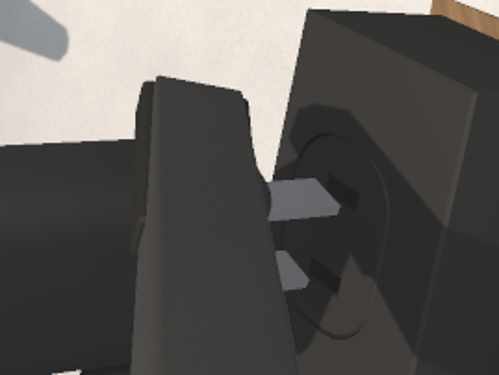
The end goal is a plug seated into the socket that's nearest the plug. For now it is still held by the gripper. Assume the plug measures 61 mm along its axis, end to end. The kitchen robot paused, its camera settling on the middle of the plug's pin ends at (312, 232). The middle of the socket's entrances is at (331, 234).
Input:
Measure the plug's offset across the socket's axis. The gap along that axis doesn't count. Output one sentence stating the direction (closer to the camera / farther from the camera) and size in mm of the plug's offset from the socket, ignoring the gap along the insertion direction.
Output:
The plug is 1.6 mm closer to the camera.
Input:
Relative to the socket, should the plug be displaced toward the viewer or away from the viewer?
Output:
Away from the viewer
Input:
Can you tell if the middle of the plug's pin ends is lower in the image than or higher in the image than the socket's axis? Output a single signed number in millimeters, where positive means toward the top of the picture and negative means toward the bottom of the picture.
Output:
+0.4
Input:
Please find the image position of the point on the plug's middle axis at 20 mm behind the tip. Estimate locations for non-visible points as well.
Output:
(196, 244)
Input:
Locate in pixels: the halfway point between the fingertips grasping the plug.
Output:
(163, 215)
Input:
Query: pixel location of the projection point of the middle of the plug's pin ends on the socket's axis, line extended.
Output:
(305, 236)
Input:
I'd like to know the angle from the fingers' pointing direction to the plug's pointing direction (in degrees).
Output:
60
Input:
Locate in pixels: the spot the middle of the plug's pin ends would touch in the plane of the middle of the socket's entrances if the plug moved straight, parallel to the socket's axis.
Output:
(338, 231)
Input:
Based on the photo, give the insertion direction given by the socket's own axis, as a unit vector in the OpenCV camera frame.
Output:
[0.85, 0.08, 0.52]
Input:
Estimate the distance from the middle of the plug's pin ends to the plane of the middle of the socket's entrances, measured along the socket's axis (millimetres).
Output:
4.6
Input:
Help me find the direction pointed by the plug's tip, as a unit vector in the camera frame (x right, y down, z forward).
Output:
[0.83, 0.05, 0.55]
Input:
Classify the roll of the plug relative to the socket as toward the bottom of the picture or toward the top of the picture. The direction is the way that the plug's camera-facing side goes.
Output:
Down
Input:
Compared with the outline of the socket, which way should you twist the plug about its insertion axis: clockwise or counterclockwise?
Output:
Twist it counterclockwise.
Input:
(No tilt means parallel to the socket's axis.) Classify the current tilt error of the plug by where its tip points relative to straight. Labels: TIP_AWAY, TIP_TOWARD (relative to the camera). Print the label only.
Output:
TIP_AWAY
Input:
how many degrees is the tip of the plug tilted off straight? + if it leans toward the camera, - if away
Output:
-2°
